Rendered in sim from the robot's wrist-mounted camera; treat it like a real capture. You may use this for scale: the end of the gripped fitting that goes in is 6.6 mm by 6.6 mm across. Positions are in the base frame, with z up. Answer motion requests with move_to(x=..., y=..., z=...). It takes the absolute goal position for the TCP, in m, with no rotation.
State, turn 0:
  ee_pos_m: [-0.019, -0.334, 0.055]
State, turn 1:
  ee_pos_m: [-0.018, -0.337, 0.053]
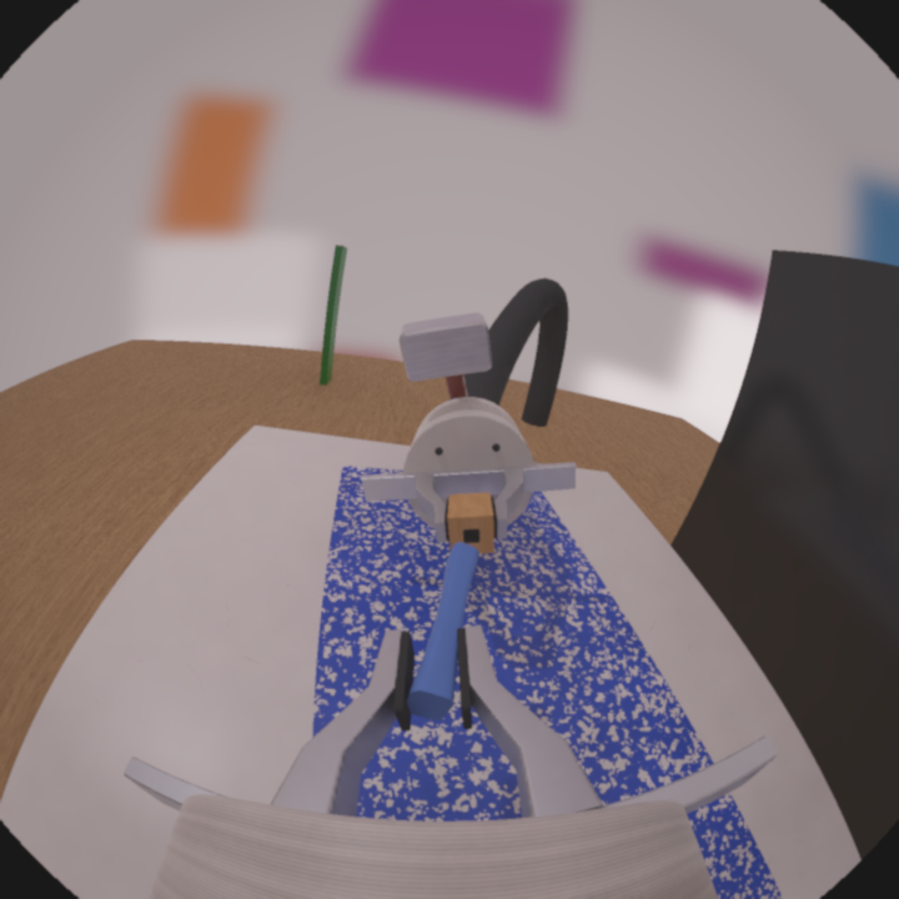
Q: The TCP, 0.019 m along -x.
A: move_to(x=-0.037, y=-0.337, z=0.053)
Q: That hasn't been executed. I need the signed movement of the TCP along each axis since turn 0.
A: [0.001, -0.003, -0.002]
